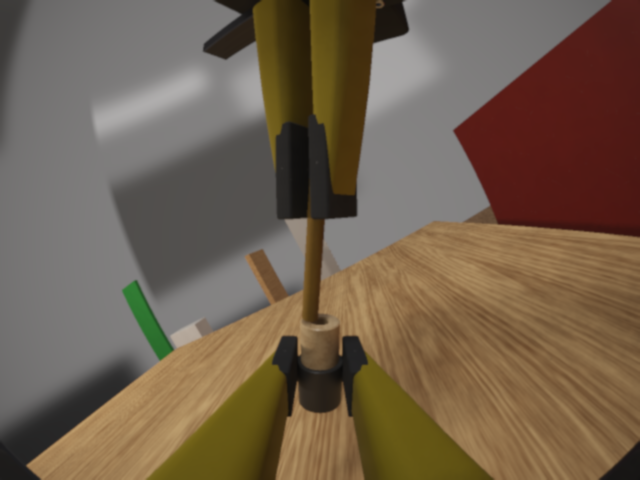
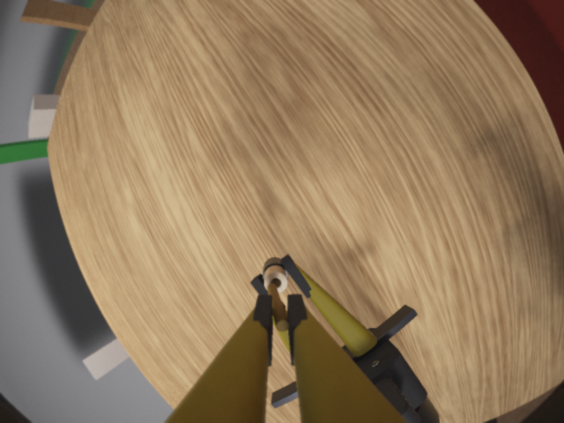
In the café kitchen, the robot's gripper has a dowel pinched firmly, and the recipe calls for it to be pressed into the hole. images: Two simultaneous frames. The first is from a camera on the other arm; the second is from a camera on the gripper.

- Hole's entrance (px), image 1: (320, 320)
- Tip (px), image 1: (310, 318)
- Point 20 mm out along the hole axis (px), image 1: (320, 260)
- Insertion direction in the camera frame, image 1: [0.00, 0.99, 0.13]
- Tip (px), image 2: (271, 287)
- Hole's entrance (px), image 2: (276, 283)
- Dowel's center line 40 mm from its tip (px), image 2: (280, 319)
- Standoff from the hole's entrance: 0.9 mm
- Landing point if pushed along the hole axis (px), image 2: (271, 287)
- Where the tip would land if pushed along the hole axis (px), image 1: (310, 321)

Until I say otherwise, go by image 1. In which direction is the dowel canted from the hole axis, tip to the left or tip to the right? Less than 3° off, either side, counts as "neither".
Left

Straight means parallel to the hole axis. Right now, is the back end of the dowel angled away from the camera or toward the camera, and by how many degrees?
Toward the camera, 2 degrees

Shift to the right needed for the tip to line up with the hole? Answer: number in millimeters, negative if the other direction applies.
3.2
